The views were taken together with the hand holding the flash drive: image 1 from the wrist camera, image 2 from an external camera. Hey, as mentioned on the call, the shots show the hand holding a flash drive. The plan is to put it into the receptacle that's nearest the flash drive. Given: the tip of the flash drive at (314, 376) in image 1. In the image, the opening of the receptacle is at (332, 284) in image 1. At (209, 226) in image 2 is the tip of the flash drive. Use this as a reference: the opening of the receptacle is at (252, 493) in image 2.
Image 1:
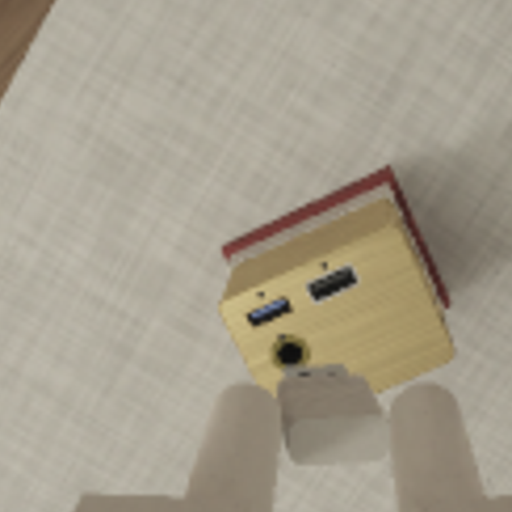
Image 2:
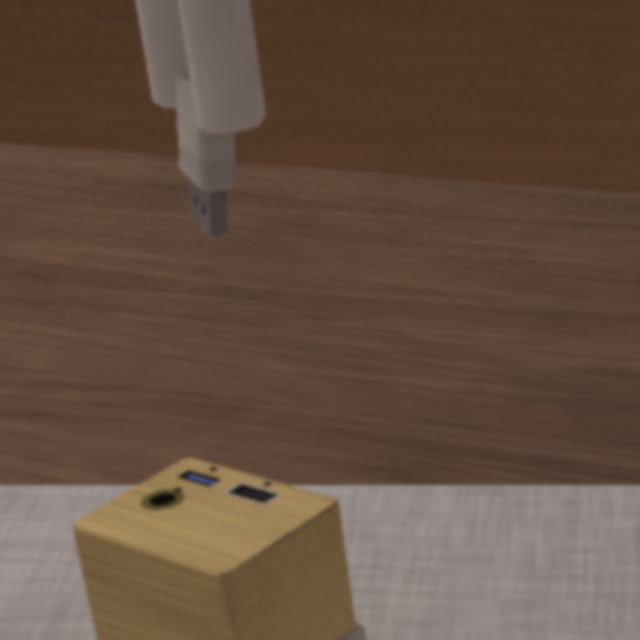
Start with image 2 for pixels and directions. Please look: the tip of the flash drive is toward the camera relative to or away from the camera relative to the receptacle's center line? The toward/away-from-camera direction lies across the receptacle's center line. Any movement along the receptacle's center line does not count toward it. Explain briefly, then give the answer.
Image 2: tip at (209, 226), receptacle at (252, 493)
Image 1: tip at (314, 376), receptacle at (332, 284)
Let g be the gap along the axis, d the offset away from image 2's camera, and s the offset to the right in image 2
s ≈ 0.2 mm
In image 2 it looks 63.2 mm out along the axis: 0.9 g + 0.44 d = 63.2
In image 1 it looks -3.4 mm across the axis (right is positive): -0.95 d + 0.3 s = -3.4
Solving: g = 68.4 mm, d = 3.6 mm
So: away

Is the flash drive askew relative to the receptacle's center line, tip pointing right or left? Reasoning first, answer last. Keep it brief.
Tip at (209, 226)
20 mm back along its center line: (206, 145)
If it were straight, that would be at (196, 143)
The difference has a component of 9.4 px right
At about 4.41 px/mm, that's 9.4 / 4.41 = 2.1 mm
Its tail end leans asin(2.1 / 20) = 6° that way, so its tip points left
So: left

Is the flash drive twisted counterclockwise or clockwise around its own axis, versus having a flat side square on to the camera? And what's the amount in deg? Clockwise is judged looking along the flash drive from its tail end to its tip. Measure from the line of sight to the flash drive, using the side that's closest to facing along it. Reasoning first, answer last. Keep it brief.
Across its tip, its midline runs from (200, 228) to (218, 224)
Square to the camera, that would run from (200, 226) to (219, 226)
So it's rolled about 20° counterclockwise
So: counterclockwise, 20°

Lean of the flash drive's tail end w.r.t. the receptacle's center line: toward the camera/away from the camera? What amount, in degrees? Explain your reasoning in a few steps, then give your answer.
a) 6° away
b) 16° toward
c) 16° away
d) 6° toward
If it were straight, the flash drive would be seen about 72° from end-on
It's seen about 66° from end-on
Its tail end leans 72 - 66 = 6° toward the camera, so its tip points away from the camera
So: d

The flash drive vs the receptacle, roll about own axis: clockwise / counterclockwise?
clockwise

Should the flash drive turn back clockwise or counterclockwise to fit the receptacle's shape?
counterclockwise
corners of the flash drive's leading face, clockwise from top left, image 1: (283, 366), (344, 363), (344, 385), (284, 388)
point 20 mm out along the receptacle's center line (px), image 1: (332, 306)
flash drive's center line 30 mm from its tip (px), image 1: (335, 431)
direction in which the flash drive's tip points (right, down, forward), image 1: [-0.13, -0.22, 0.97]
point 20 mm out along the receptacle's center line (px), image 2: (240, 421)
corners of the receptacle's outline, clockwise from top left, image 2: (226, 492), (241, 484), (278, 494), (264, 503)
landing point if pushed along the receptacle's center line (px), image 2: (252, 487)
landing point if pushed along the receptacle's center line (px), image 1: (319, 279)
